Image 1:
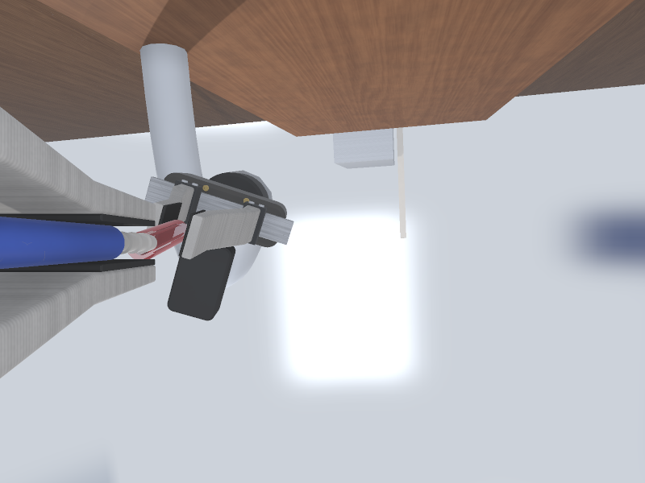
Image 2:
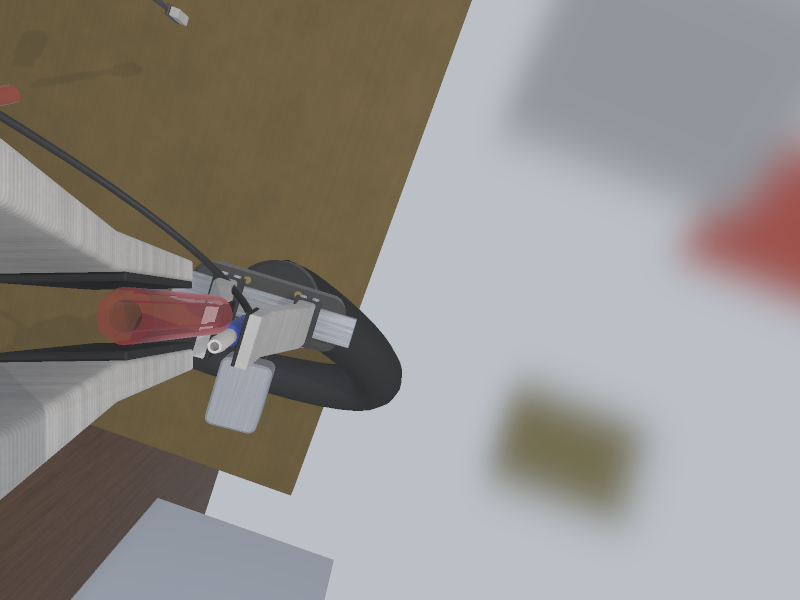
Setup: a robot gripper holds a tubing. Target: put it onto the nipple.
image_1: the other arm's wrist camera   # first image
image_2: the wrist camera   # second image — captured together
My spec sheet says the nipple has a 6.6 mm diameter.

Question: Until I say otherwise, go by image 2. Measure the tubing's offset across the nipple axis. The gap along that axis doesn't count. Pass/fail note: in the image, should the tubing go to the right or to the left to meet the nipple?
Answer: To the left

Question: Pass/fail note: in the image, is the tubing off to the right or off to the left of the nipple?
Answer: Off to the right

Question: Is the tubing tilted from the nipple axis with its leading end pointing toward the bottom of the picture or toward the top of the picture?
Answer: down

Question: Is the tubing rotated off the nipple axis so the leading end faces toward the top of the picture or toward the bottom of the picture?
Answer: down

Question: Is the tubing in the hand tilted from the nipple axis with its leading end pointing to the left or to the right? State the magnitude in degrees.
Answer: right, 8°

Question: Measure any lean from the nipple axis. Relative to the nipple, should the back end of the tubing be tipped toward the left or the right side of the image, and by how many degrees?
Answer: Toward the right side, 8 degrees

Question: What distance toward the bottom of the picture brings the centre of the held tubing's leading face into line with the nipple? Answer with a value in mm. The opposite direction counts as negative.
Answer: 14.5

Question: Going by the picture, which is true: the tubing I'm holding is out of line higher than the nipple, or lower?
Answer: higher
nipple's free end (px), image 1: [149, 242]
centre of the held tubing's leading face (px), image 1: [140, 246]
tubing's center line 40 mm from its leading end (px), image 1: [171, 233]
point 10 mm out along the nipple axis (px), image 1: [161, 242]
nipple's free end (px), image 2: [214, 346]
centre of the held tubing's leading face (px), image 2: [213, 314]
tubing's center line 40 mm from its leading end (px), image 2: [147, 315]
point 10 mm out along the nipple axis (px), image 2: [207, 351]
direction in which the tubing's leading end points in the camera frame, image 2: [0.00, 0.02, 1.00]
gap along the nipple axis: 28.7 mm
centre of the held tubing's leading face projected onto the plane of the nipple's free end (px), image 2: [231, 306]
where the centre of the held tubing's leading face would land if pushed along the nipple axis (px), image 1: [102, 247]
